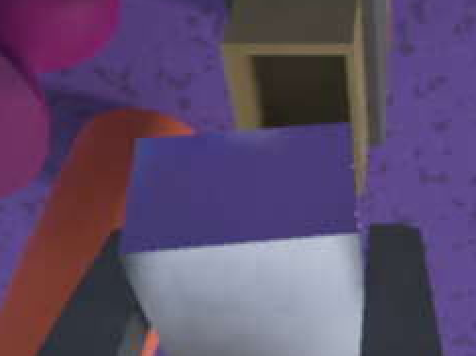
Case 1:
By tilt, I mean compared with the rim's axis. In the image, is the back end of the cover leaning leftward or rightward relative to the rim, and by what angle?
Rightward, 8°

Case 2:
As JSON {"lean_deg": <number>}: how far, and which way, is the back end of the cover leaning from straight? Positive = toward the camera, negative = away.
{"lean_deg": -5}

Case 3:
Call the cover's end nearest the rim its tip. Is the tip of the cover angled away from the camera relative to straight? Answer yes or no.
no

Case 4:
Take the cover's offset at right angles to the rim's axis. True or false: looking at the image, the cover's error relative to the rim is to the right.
False

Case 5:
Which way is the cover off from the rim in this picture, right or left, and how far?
Left, 1.8 mm

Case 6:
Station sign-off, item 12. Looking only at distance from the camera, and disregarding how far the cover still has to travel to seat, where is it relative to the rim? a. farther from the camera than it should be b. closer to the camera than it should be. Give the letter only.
a

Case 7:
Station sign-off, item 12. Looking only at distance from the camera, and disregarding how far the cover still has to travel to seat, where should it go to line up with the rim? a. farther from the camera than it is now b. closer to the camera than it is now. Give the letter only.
b
